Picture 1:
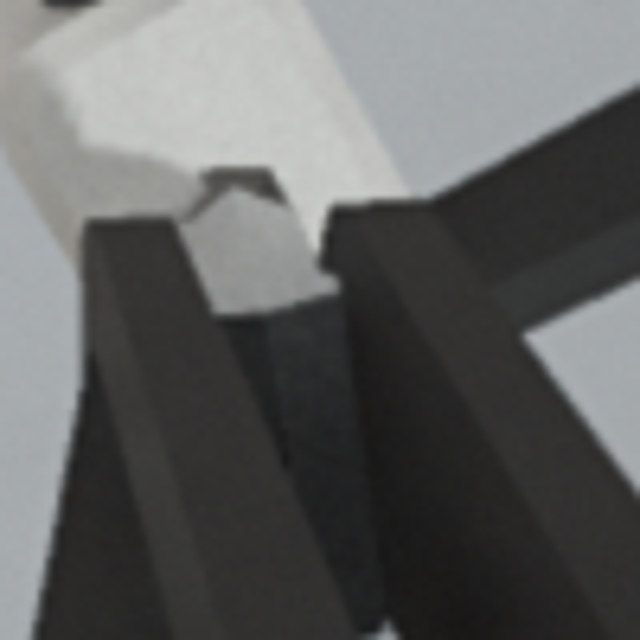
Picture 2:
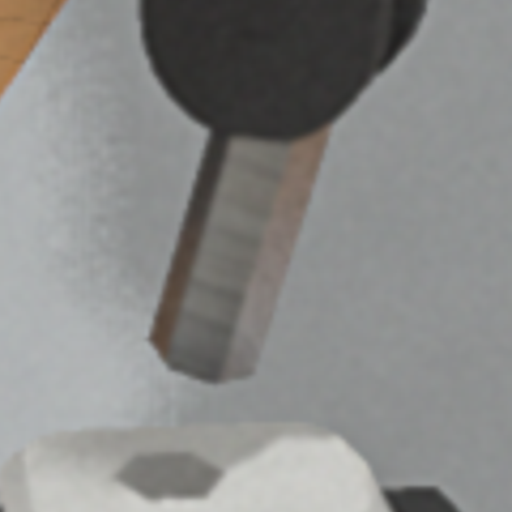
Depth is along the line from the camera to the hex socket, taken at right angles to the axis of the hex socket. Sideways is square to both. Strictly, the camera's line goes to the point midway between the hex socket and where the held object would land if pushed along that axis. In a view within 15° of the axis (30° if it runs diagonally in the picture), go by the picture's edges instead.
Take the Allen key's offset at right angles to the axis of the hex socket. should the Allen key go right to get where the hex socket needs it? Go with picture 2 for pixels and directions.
no
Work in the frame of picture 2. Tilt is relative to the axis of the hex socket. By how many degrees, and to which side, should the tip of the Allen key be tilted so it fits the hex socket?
14° to the right
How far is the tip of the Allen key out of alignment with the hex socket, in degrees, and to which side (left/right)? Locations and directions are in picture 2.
14 degrees, left
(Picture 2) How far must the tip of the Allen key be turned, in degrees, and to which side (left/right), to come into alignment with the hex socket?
14 degrees, right
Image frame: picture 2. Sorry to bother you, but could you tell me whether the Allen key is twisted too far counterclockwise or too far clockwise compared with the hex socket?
Clockwise
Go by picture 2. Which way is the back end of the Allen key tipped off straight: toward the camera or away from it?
The back end is tipped away from the camera.
